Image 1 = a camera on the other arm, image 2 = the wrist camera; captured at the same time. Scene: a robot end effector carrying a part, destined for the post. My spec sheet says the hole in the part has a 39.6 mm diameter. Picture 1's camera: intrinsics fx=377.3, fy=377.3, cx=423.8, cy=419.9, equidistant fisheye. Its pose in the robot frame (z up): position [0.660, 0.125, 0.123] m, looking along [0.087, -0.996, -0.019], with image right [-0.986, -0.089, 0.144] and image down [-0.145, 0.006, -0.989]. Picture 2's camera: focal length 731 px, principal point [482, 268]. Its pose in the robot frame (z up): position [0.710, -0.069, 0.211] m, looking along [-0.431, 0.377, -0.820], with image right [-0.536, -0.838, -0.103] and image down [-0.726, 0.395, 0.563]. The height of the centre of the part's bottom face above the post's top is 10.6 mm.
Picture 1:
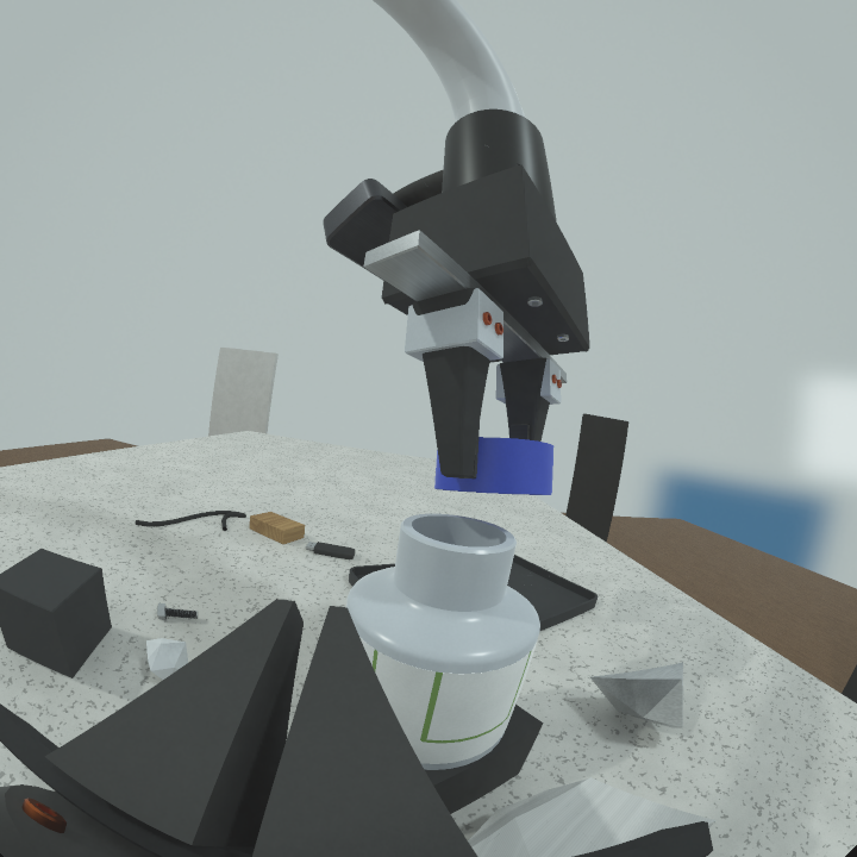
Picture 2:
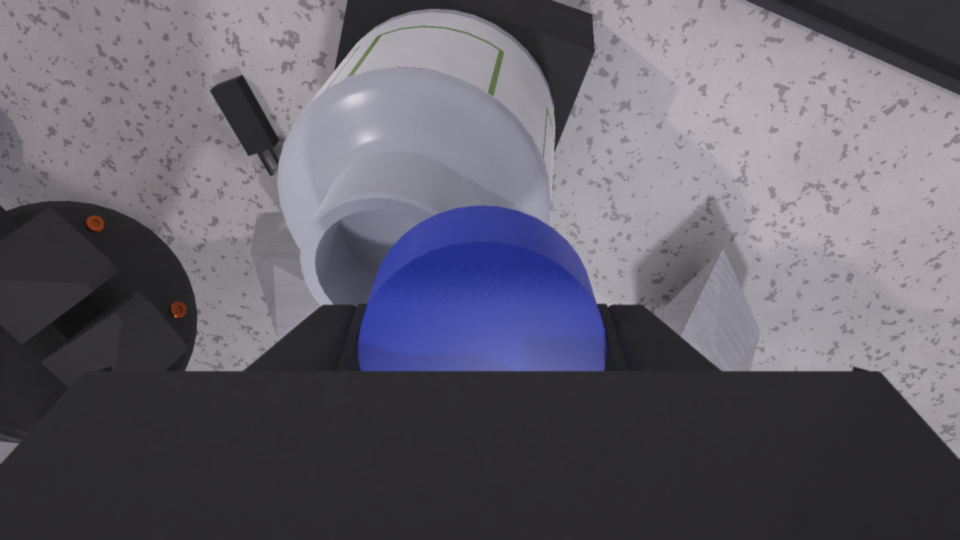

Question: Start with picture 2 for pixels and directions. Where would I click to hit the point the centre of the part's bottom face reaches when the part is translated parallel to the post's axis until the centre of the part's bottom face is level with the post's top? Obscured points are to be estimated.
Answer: [487, 278]
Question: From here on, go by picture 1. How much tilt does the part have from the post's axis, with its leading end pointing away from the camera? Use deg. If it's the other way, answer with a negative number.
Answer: -9.8
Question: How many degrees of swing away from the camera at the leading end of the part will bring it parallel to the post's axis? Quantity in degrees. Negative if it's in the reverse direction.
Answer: +9.8
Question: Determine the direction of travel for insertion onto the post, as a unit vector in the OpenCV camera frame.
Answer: [-0.14, 0.99, 0.02]
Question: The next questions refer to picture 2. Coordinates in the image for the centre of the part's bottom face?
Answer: [482, 308]
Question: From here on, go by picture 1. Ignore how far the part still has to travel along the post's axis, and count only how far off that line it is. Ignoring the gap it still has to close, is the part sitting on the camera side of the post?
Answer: No
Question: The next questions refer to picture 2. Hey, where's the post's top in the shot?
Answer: [387, 274]
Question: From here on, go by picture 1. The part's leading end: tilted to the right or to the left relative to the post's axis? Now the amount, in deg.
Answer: 6.0 degrees right
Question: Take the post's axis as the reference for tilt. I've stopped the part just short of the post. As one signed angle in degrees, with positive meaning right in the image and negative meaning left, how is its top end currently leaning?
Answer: -6.0°
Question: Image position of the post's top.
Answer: [459, 529]
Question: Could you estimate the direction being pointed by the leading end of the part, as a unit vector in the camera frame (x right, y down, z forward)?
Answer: [-0.07, 0.98, -0.17]
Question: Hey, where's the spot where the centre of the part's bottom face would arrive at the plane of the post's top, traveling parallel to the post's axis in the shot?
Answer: [488, 519]
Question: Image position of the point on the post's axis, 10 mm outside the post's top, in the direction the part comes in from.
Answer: [464, 500]
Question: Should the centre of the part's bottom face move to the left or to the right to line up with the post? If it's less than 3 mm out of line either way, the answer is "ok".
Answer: Left
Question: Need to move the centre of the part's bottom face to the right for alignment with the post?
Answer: No
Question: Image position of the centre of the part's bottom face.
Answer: [493, 492]
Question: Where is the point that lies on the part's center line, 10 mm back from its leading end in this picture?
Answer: [494, 465]
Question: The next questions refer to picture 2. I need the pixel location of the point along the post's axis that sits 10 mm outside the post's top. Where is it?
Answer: [377, 302]
